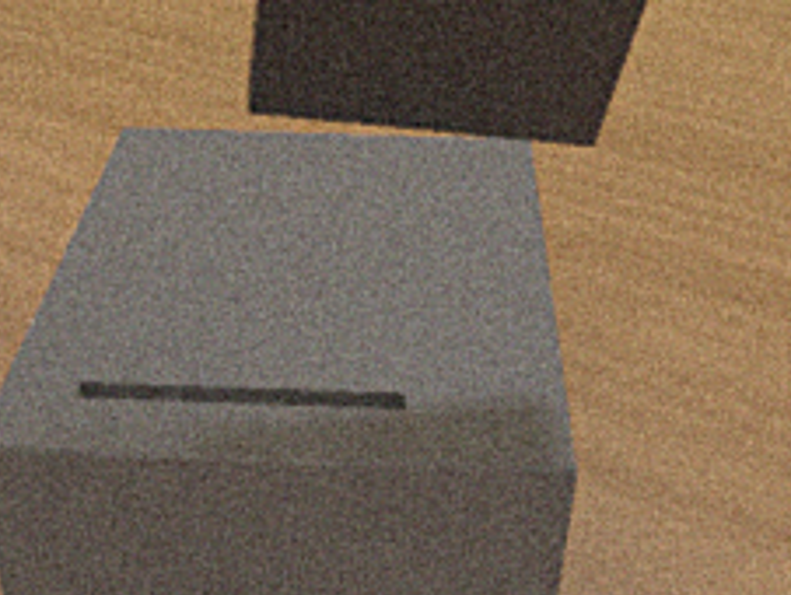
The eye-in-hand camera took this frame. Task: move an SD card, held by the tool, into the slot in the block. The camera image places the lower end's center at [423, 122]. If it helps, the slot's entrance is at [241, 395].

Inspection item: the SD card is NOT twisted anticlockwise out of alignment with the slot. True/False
False
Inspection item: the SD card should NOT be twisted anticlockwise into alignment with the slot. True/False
True
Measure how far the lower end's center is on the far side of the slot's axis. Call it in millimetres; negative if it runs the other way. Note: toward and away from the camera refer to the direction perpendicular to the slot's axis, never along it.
5.9
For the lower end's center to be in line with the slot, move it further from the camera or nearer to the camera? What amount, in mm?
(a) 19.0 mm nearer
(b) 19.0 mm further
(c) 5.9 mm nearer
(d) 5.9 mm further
c
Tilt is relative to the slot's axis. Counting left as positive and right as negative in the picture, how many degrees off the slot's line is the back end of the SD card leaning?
-8°
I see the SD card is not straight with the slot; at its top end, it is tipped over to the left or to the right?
It is tipped to the right.
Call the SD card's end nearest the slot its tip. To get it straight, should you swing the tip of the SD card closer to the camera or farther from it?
closer
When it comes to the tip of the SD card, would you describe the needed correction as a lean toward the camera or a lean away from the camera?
Toward
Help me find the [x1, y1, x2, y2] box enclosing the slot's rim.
[75, 381, 405, 409]
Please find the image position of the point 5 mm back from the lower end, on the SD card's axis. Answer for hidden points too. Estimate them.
[439, 51]
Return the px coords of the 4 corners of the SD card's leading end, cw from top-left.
[245, 95], [588, 129], [593, 149], [247, 116]
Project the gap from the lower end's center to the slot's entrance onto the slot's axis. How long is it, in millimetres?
16.7 mm
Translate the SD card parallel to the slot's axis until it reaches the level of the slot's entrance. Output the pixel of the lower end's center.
[410, 358]
